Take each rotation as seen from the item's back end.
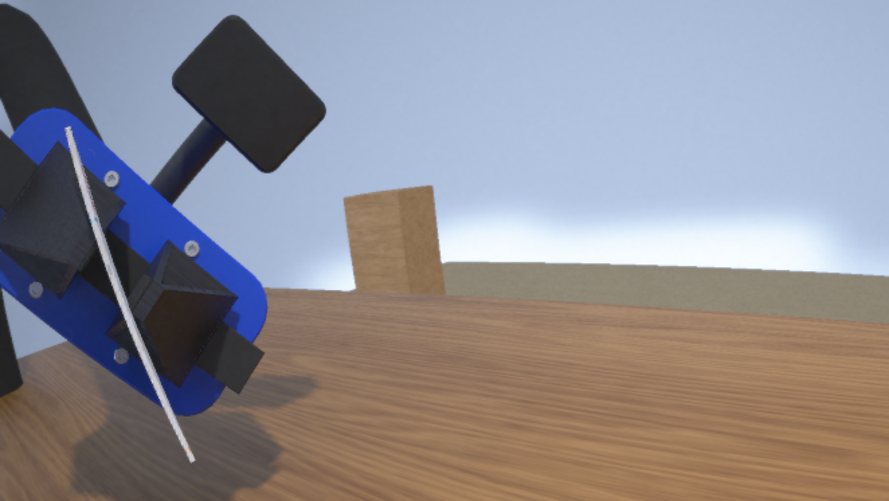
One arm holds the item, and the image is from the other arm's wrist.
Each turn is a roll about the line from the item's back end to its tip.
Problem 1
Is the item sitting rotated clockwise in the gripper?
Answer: No
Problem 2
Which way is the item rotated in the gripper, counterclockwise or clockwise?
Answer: Counterclockwise
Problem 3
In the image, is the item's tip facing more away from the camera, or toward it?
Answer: Toward
